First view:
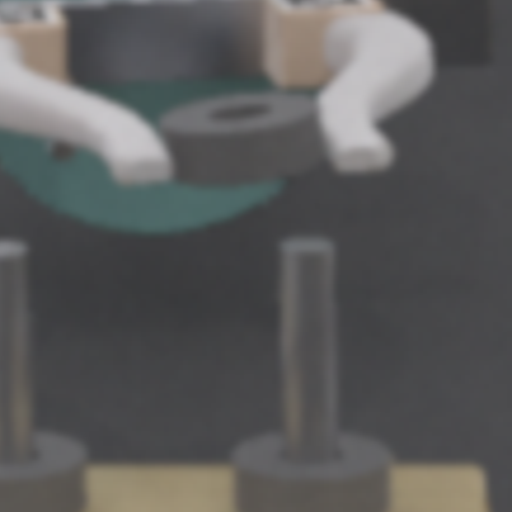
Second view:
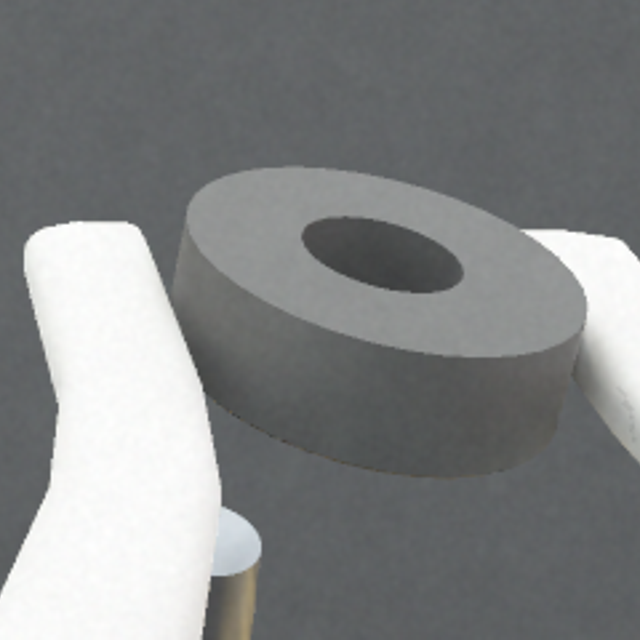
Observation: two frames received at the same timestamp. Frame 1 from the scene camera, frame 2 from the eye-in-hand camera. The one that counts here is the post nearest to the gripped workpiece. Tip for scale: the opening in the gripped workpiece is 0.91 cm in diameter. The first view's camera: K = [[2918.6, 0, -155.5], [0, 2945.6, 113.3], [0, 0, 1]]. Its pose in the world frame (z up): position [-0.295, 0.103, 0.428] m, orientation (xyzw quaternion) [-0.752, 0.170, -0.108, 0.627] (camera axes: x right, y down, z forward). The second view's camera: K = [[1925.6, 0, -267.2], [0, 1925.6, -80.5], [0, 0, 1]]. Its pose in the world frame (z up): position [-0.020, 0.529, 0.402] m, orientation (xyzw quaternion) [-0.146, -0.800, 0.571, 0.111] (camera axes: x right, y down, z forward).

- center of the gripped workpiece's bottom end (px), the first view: (245, 166)
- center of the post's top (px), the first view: (306, 245)
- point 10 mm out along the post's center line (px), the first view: (304, 175)
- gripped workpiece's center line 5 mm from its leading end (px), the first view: (241, 131)
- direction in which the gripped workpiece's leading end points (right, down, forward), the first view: [0.14, 0.97, 0.20]
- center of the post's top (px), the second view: (198, 536)
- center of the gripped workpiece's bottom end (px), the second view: (355, 368)
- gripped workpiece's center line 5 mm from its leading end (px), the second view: (372, 294)
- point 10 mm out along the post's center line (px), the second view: (213, 395)
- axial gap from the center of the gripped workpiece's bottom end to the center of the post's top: 11.8 mm
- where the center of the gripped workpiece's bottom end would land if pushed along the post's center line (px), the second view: (333, 535)
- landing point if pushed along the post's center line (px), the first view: (247, 249)
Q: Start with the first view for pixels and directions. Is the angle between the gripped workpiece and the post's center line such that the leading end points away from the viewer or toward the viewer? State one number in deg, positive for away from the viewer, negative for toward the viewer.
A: +1.3
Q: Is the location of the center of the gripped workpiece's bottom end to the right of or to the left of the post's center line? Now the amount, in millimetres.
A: left, 8.2 mm
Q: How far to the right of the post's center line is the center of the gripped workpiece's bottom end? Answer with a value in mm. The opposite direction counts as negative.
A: -8.2
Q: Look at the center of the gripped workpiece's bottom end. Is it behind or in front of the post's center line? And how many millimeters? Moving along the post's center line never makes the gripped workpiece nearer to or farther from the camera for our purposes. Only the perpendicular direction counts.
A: in front, 1.7 mm
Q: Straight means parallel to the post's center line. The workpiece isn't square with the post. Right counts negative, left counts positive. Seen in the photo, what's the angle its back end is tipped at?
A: 4.9°
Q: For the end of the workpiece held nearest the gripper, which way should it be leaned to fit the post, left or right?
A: right
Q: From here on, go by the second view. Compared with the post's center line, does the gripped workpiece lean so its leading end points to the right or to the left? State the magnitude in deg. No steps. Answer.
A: left, 4.6 degrees
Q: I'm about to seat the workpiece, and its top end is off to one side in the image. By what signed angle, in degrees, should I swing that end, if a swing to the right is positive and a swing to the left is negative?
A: -4.6°
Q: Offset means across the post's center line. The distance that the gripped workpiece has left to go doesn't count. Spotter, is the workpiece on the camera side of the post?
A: No
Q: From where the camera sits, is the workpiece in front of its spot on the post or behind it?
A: behind
